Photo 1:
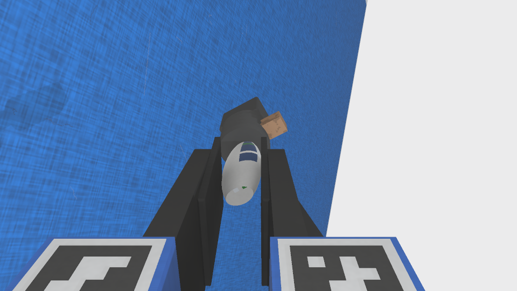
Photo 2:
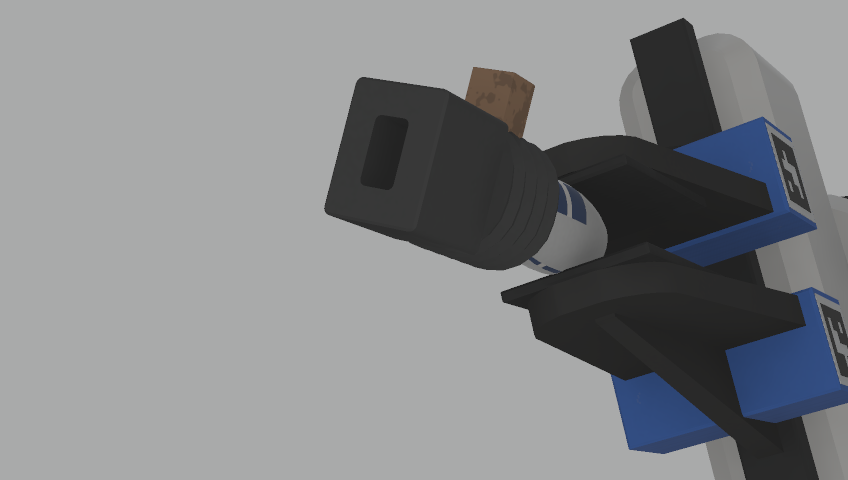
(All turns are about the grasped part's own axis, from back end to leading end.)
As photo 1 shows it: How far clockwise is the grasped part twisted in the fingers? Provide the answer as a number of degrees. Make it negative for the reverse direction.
-29
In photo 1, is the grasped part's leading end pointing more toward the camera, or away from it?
away
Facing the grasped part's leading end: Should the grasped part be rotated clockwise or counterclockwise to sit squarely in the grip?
counterclockwise
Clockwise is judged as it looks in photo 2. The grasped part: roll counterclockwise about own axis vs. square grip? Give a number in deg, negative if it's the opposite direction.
-29
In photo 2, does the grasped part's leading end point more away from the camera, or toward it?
toward
